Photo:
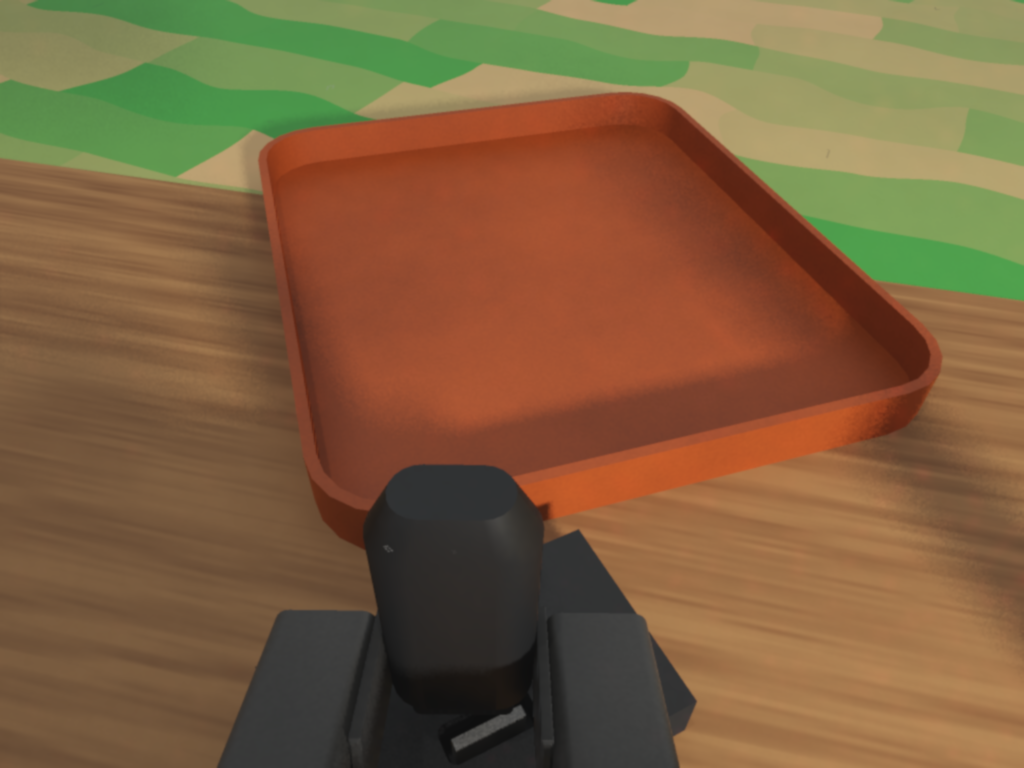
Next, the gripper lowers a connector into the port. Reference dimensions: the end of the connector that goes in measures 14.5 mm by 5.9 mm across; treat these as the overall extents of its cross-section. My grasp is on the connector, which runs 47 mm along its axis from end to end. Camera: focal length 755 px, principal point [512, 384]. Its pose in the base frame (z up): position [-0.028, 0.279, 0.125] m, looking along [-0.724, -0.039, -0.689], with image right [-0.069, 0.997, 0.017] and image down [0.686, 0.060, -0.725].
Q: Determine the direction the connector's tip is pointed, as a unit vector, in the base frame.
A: [0.00, 0.00, -1.00]

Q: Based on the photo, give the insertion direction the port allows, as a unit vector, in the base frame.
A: [0.00, 0.00, -1.00]

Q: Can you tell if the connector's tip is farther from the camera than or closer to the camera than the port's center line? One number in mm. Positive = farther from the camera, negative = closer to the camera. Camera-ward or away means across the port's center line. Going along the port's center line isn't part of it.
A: 1.8

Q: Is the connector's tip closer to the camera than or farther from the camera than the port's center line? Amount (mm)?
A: 1.8 mm farther

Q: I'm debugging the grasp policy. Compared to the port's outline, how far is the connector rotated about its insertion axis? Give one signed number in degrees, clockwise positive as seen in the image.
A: 27°

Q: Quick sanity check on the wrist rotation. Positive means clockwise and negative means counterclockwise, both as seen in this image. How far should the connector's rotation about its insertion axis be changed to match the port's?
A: -27°

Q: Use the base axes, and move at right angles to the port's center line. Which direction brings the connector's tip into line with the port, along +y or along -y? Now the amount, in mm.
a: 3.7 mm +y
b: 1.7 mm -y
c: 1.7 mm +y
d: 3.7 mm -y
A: a
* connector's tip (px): [464, 694]
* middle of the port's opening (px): [489, 725]
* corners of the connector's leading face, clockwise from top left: [415, 674], [514, 675], [514, 715], [411, 714]
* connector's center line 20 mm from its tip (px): [459, 625]
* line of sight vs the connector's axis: 24 deg
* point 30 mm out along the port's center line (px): [488, 623]
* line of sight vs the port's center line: 22 deg
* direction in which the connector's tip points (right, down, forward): [-0.02, 0.72, 0.69]
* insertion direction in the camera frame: [-0.02, 0.72, 0.69]
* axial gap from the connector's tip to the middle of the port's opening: 6.6 mm
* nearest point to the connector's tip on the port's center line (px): [488, 706]
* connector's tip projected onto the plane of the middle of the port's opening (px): [465, 714]
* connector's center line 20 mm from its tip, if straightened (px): [459, 625]
